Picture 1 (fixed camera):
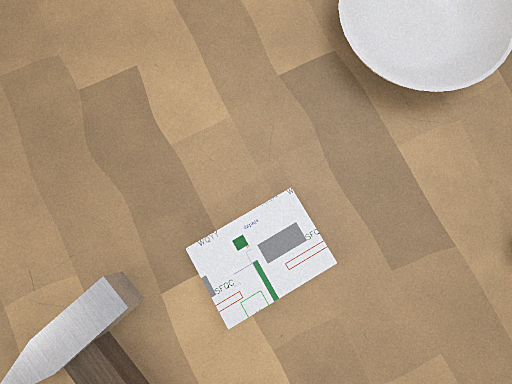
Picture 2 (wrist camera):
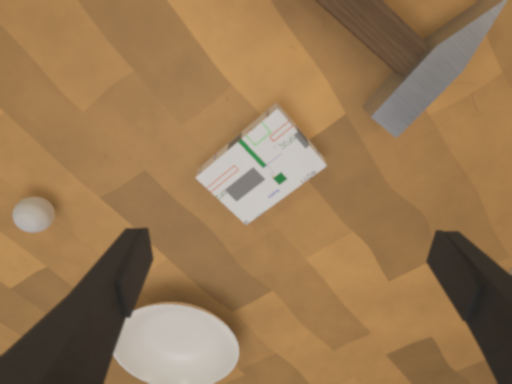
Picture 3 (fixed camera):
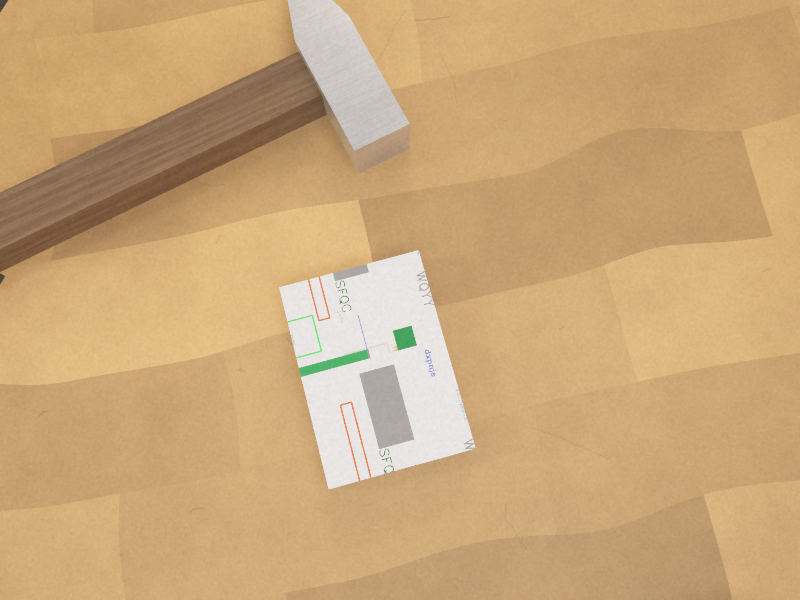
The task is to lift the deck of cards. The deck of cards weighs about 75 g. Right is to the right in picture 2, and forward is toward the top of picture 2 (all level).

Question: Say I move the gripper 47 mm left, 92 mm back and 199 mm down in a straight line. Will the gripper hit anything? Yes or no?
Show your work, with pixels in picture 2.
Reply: Path of the gripper's tip: [290, 244] to [217, 190]
Height above the table: 193 mm to -6 mm
After 199 mm, a finger hits the deck of cards at [270, 187].
Answer: Yes
